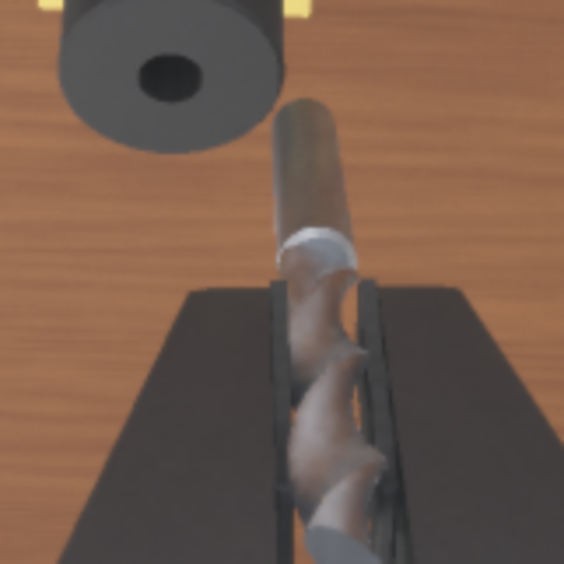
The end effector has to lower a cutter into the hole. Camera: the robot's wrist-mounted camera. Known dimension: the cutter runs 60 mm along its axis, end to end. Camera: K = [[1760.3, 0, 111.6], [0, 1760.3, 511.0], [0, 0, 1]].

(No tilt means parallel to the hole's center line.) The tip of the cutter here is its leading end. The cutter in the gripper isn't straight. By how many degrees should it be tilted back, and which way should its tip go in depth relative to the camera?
29°, tip toward the camera

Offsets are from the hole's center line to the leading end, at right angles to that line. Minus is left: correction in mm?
-9 mm

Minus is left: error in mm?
9 mm
